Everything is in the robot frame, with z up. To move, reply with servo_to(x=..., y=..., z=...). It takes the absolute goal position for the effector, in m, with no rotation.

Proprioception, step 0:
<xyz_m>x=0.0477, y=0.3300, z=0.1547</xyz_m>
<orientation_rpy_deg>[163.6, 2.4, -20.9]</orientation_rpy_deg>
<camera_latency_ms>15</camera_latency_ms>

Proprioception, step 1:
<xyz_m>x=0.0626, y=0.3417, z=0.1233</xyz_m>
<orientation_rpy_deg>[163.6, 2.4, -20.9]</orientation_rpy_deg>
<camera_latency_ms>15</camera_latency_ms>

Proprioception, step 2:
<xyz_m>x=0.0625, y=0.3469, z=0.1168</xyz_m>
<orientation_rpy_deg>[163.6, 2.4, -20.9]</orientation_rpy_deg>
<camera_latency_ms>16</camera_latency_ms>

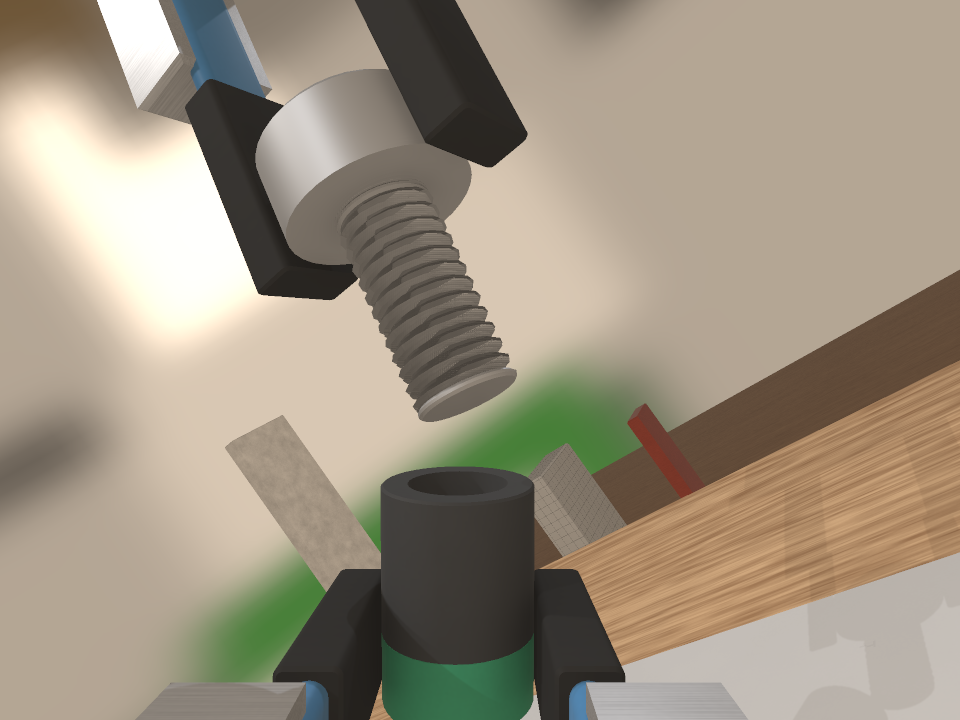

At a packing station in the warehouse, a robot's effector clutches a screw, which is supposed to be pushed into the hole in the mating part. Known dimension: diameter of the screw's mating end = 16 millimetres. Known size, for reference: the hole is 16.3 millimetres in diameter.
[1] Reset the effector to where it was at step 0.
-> servo_to(x=0.0477, y=0.3300, z=0.1547)

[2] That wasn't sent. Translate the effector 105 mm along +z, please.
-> servo_to(x=0.0625, y=0.3469, z=0.2218)
